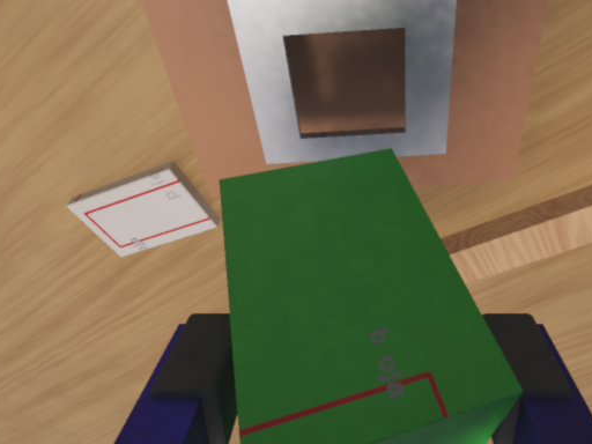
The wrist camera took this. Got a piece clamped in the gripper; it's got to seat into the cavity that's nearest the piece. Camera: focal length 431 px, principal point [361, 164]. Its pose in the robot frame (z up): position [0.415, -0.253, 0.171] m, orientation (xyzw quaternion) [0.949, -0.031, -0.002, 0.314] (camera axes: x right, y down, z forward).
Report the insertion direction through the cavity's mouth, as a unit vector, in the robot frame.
[0.00, 0.00, -1.00]

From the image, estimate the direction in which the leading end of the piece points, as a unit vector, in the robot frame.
[-0.26, 0.12, -0.96]

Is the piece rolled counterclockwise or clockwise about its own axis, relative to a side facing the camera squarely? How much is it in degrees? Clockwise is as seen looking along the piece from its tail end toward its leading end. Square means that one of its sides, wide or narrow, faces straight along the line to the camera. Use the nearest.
7° clockwise

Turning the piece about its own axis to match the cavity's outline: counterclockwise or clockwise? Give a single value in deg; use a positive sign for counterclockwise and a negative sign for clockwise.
+4

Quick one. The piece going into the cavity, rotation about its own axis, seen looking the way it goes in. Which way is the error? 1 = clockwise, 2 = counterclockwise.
1

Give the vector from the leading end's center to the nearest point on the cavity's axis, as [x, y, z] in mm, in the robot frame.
[8.6, 7.4, 0.0]

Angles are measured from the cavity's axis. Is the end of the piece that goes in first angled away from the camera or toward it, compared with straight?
toward

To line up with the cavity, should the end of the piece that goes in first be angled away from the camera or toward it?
away

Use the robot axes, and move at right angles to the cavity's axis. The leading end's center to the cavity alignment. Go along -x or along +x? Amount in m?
0.0086 m +x

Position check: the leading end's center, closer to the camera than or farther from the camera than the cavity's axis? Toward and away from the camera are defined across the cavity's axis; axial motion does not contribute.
farther

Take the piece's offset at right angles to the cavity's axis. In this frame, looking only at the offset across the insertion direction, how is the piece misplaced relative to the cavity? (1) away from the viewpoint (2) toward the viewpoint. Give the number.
1
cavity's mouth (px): [348, 87]
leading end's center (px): [313, 219]
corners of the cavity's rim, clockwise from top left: [282, 35], [406, 27], [405, 132], [300, 138]
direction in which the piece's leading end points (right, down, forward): [-0.29, -0.65, 0.71]
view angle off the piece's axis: 50°
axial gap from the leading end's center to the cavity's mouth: 0.0544 m
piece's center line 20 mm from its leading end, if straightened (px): [306, 288]
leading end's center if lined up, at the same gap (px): [347, 194]
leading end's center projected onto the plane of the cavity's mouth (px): [325, 108]
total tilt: 17°
